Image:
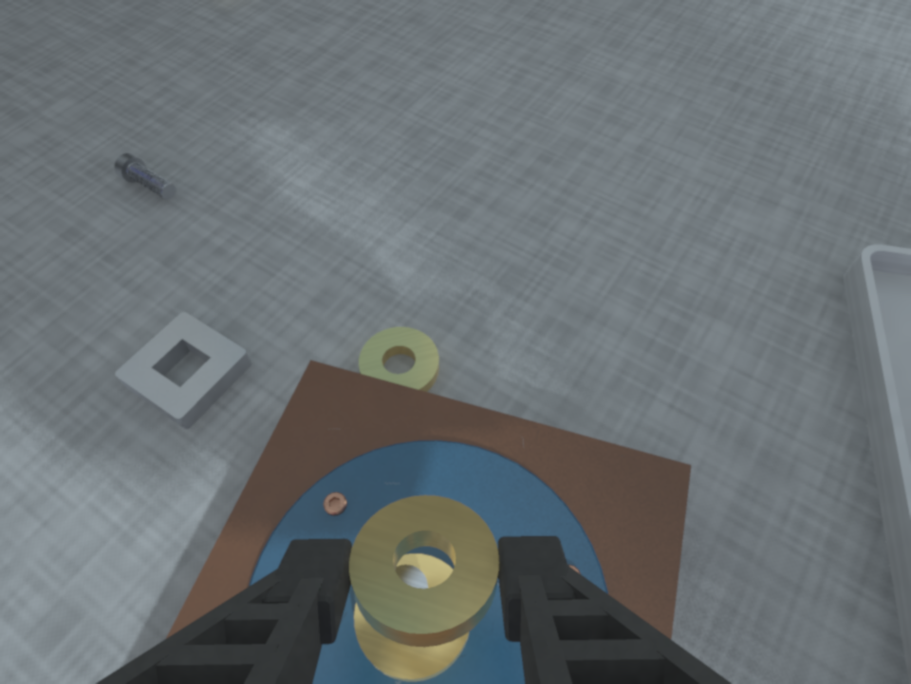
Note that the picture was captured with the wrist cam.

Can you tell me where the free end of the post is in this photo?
(405, 587)
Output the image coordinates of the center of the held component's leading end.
(425, 573)
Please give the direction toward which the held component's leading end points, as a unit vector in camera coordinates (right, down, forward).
[0.00, 0.75, 0.67]
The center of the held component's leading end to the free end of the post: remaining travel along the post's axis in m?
Hard to tell when looking along the axis: probably 0.0010 to 0.0130 m. A side view would help.
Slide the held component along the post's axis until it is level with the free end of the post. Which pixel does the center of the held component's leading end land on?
(427, 584)
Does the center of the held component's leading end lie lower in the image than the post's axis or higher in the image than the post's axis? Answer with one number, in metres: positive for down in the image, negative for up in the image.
-0.0005
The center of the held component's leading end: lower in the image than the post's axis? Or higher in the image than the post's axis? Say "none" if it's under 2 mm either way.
none
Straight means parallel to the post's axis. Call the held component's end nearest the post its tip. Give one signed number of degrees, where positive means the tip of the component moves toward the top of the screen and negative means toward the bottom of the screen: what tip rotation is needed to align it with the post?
14.6
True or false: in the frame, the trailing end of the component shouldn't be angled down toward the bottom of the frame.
False
